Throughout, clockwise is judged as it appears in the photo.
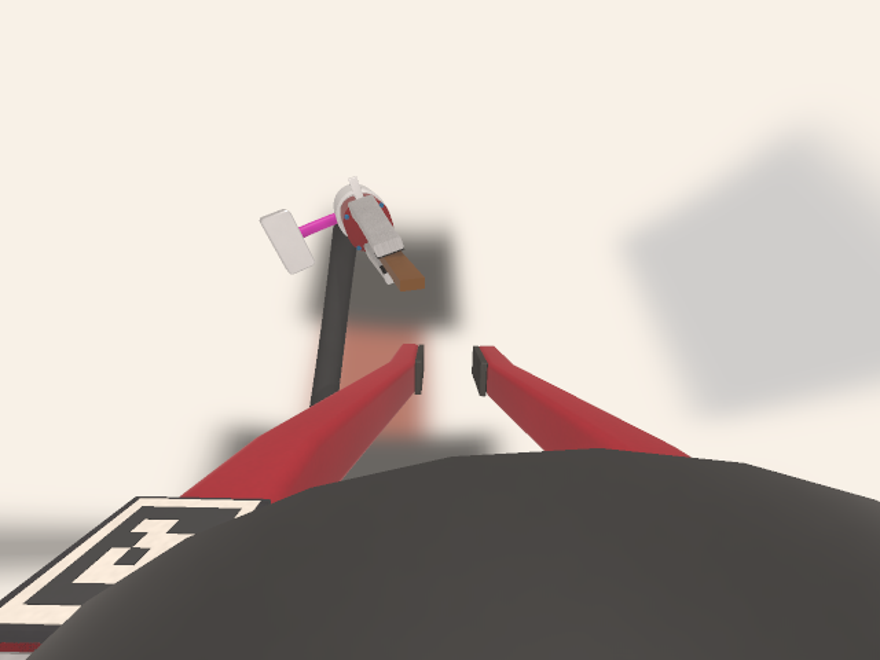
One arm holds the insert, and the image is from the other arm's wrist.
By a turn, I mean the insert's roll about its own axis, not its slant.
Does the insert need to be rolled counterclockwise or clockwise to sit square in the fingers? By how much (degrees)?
15° counterclockwise
